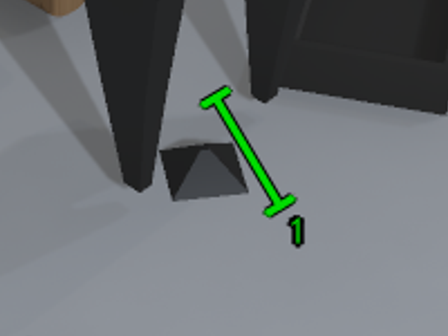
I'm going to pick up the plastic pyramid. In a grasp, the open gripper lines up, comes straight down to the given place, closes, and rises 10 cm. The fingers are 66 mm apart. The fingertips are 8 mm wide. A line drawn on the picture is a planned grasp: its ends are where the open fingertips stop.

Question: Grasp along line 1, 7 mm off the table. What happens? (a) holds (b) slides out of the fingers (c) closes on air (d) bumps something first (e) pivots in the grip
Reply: c
